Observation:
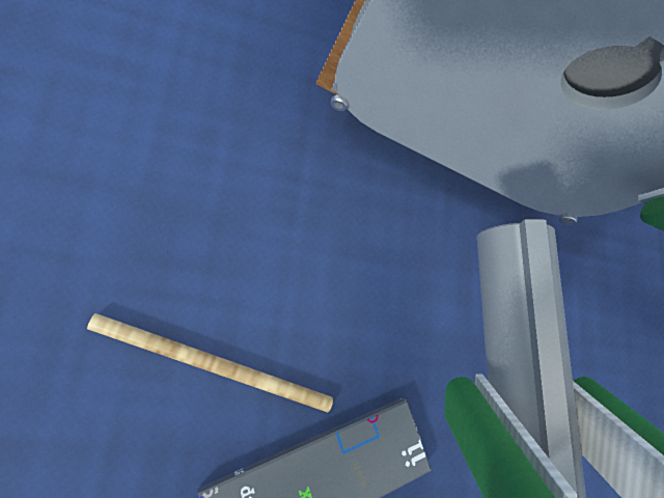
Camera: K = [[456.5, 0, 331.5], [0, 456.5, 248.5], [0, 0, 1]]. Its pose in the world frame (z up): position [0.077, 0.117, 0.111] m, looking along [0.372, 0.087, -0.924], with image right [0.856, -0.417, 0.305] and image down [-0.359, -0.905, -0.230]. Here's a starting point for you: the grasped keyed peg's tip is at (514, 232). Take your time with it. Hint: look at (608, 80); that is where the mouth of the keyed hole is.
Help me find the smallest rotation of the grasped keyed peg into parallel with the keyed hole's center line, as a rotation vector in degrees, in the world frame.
[0, 0, -19]

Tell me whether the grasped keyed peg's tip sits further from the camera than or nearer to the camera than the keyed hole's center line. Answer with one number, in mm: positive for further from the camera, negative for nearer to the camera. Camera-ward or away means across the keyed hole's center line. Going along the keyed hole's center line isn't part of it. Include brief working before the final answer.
Tip at (514, 232), keyed hole at (608, 80)
Gap along the axis ≈ 32.0 mm
Pushed straight in, it lands at (539, 115)
Its miss has a component of 37.3 px further from the camera
Scale that way ≈ 3.18 px/mm
Offset = 37.3 / 3.18 = 11.7 mm
=> 11.7

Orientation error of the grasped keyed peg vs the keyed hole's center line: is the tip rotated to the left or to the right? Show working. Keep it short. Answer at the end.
Tip at (514, 232)
30 mm back along its center line: (528, 375)
If it were straight, that would be at (486, 366)
The difference has a component of 42.1 px to the right
At about 5.47 px/mm, that's 42.1 / 5.47 = 7.7 mm
Its rear end leans asin(7.7 / 30) = 15° that way, so its tip points to the left
=> left

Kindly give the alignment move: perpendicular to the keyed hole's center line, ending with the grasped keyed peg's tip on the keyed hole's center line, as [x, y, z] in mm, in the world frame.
[1.9, -1.9, 17.0]

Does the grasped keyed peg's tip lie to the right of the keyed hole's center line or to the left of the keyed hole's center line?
left

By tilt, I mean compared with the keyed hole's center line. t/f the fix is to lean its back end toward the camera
true

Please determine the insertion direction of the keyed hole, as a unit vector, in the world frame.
[0.71, 0.70, 0.00]

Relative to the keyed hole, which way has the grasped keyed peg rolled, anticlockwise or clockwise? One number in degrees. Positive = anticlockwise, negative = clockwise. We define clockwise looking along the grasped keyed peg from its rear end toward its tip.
18

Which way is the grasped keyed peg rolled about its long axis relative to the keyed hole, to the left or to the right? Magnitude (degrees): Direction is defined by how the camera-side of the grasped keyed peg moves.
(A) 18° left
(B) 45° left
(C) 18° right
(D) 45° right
A

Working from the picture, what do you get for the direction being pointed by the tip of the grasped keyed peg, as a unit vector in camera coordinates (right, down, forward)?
[0.00, -0.97, 0.23]
